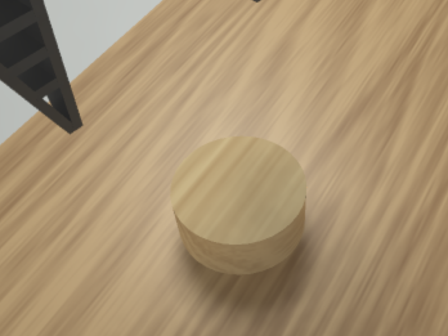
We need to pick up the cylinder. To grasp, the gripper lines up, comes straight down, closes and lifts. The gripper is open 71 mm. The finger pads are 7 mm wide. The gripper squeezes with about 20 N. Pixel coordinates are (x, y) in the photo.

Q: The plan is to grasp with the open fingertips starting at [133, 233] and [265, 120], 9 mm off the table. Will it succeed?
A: No
